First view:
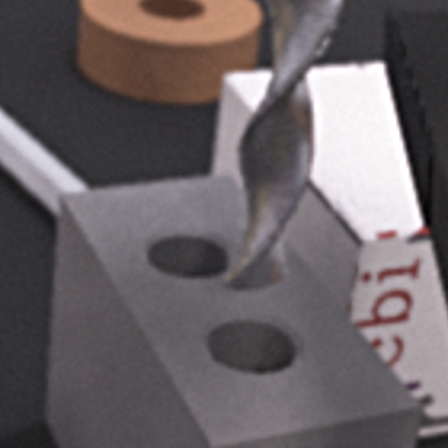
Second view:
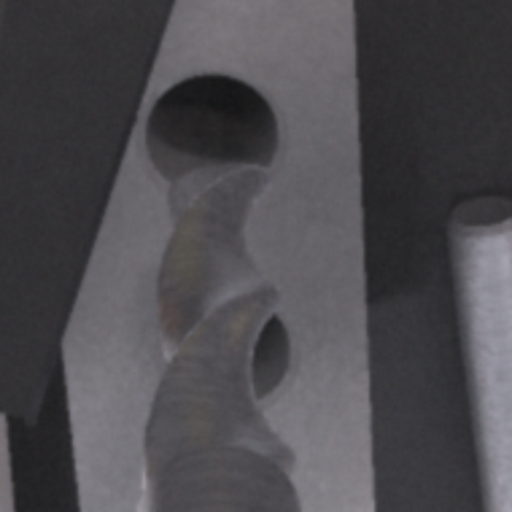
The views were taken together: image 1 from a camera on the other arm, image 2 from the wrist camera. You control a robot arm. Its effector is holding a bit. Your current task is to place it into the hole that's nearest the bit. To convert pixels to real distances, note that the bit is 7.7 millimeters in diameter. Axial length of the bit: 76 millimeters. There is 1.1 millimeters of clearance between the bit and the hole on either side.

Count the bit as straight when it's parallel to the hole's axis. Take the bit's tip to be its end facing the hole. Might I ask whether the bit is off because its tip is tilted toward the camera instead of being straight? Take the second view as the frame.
No

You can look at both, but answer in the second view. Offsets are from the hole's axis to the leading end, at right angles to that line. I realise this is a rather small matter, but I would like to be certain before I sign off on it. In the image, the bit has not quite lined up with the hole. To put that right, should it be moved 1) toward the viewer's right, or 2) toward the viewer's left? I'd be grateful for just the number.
2

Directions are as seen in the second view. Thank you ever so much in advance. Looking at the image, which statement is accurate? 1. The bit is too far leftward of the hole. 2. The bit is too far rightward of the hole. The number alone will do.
2

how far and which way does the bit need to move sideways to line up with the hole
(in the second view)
1 mm left
